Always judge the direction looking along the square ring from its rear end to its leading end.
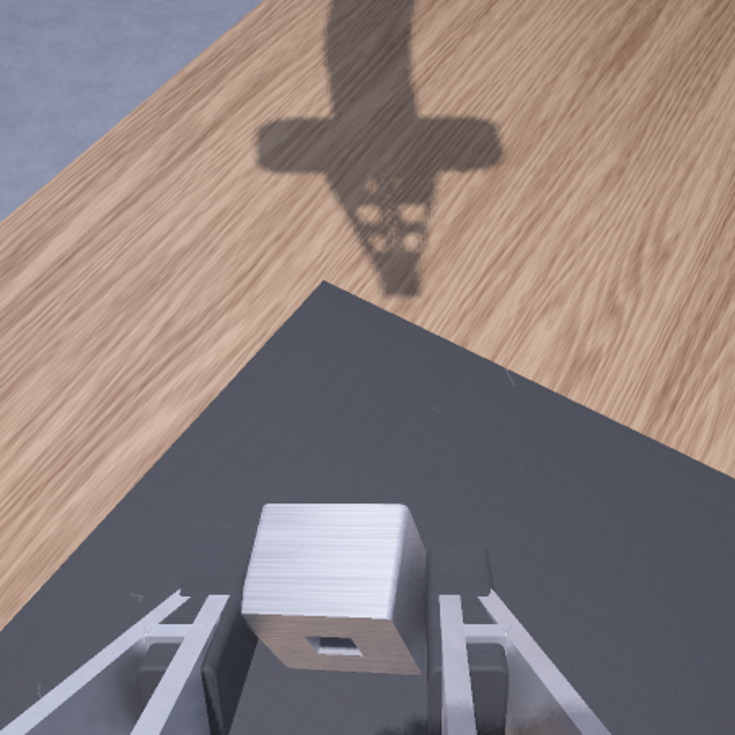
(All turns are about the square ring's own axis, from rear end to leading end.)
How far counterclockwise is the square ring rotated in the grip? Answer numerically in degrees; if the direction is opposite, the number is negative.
11.4

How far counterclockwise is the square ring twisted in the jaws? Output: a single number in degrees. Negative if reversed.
11.4
